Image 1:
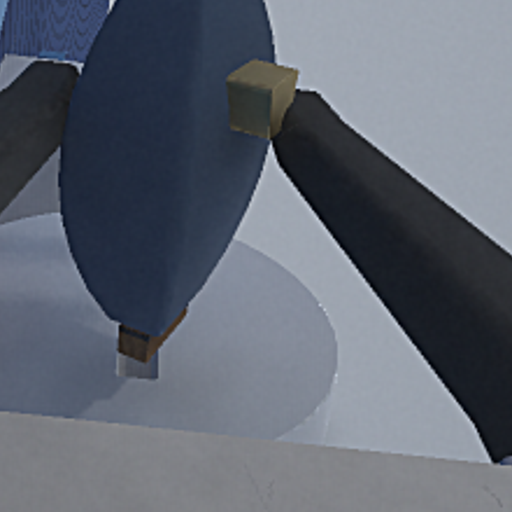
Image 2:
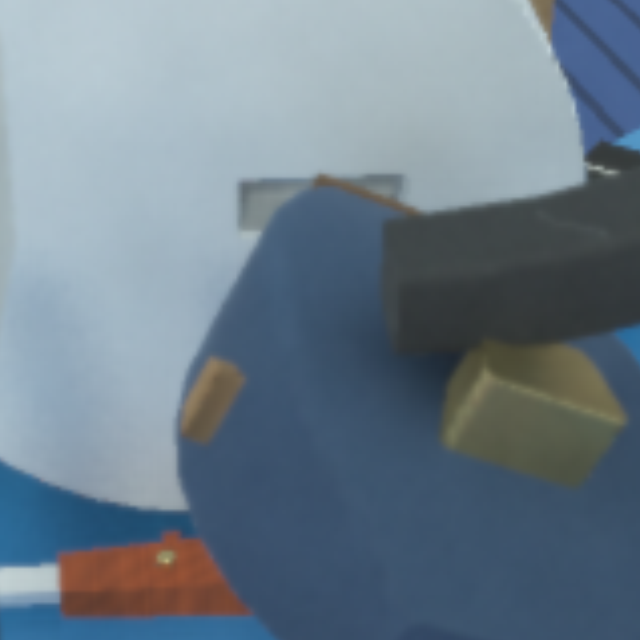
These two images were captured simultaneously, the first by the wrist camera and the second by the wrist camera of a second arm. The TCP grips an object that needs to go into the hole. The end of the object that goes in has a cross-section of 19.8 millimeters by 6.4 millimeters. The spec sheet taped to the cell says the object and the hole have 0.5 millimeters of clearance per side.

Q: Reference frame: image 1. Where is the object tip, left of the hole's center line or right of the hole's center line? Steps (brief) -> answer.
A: Tip at (152,334), hole at (138,344)
Gap along the axis ≈ 7.0 mm
Pushed straight in, it lands at (149,364)
Its miss has a component of 13.1 px right
Scale that way ≈ 4.73 px/mm
Offset = 13.1 / 4.73 = 2.8 mm
Answer: Right
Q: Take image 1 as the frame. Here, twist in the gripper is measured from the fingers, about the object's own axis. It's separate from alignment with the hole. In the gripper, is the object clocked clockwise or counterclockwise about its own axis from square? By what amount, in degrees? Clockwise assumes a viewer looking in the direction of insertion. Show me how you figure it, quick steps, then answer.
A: Across its tip, its midline runs from (139,329) to (166,339)
Square in the fingers, that would run from (138,332) to (167,335)
So it's rolled about 25° clockwise
Answer: 25 deg clockwise
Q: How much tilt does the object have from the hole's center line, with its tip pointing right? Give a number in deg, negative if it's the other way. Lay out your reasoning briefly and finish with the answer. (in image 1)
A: Tip at (152,334)
50 mm back along its center line: (180,104)
If it were straight, that would be at (182,105)
The difference has a component of 2.1 px left
At about 5.22 px/mm, that's 2.1 / 5.22 = 0.4 mm
Its tail end leans asin(0.4 / 50) = 0° that way
Answer: 0
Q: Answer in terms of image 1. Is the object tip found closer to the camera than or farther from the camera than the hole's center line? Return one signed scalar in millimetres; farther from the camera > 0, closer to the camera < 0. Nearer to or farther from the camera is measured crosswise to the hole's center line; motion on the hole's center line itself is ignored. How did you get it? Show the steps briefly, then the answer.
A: Image 1: tip at (152,334), hole at (138,344)
Image 2: tip at (376,217), hole at (321,206)
Let g be the gap along the axis, d the offset away from image 1's camera, and s the offset to the right in image 1
s ≈ 2.8 mm
In image 1 it looks 2.4 mm out along the axis: 0.82 g + 0.57 d = 2.4
In image 2 it looks 6.5 mm across the axis (right is positive): -0.97 d + 0.24 s = 6.5
Solving: g = 7.1 mm, d = -6.0 mm
Answer: -6.0
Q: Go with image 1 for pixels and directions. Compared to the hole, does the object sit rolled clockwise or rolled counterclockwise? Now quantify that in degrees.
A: 25 deg clockwise
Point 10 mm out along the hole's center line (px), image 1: (143,303)
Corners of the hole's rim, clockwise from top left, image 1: (123,315), (155,318), (154,377), (118,373)
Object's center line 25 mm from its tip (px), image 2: (405,337)
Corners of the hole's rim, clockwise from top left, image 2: (240,184), (403,178), (400,227), (240,234)
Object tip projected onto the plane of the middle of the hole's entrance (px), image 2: (369,188)
